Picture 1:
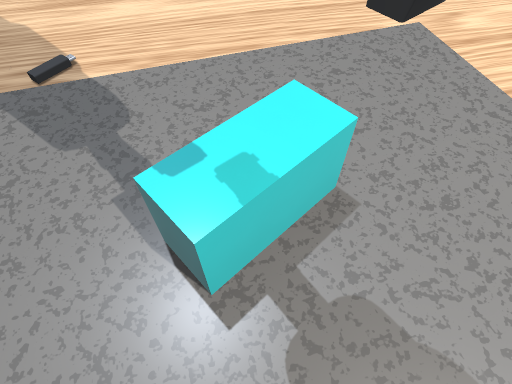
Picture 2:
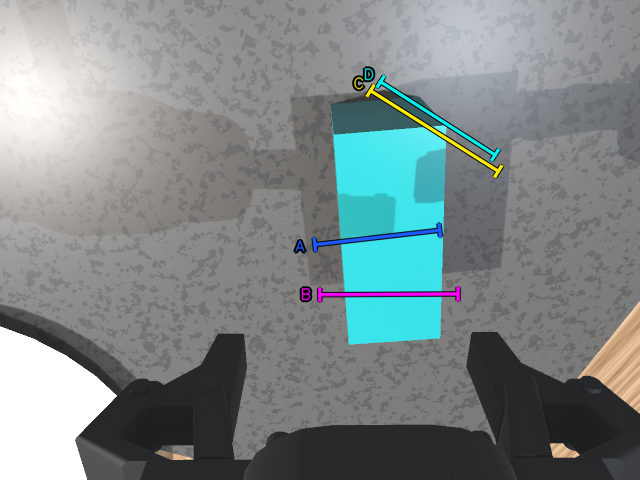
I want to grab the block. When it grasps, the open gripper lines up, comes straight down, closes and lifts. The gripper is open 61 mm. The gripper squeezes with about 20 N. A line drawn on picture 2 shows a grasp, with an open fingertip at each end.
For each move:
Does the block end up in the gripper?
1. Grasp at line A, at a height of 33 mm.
Yes
